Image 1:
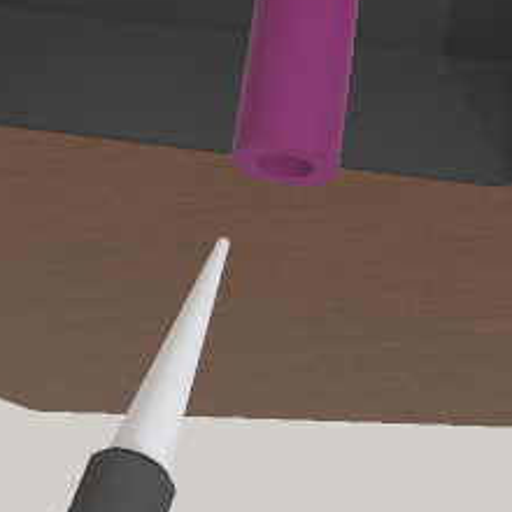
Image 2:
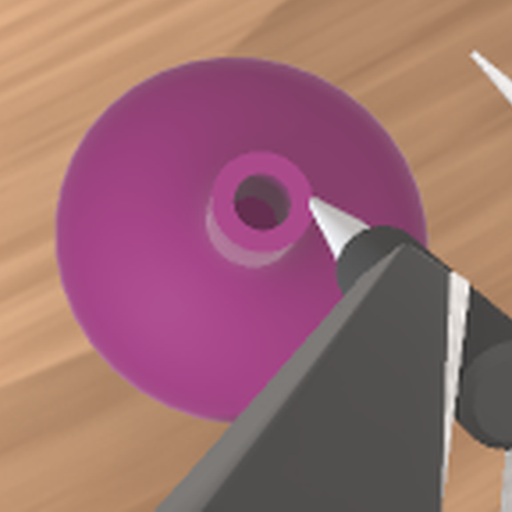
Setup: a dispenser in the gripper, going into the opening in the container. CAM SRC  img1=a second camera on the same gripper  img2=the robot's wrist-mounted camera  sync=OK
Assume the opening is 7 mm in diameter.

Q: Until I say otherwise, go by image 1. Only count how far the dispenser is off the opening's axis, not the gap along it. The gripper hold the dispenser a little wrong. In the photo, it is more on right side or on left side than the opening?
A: Left side

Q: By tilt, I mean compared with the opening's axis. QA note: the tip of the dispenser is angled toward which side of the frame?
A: Right

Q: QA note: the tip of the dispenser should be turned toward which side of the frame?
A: Left

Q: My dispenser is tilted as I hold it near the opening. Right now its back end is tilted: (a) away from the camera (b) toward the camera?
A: b
